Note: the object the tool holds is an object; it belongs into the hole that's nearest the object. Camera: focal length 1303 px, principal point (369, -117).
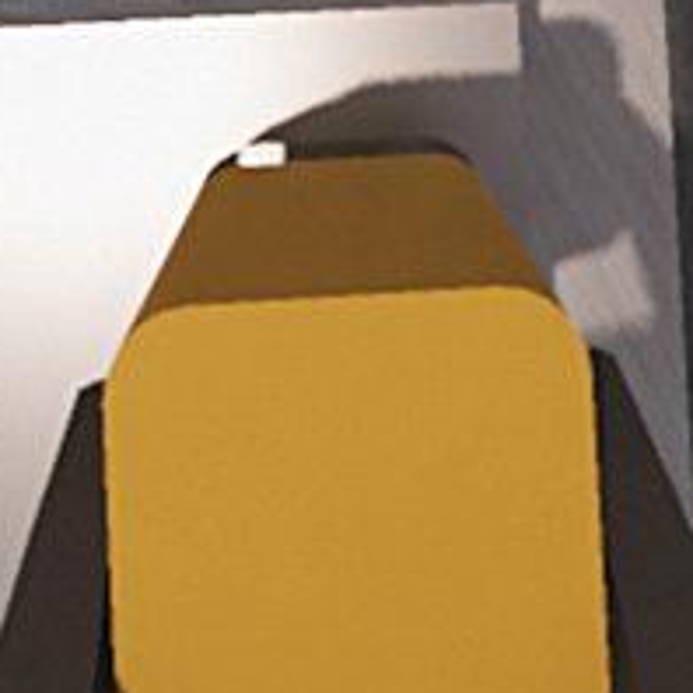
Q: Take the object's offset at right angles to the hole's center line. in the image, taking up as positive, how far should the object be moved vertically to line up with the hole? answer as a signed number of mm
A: -2 mm
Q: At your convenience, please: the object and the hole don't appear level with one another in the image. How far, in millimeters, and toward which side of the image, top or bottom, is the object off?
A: Toward the top, 2 mm
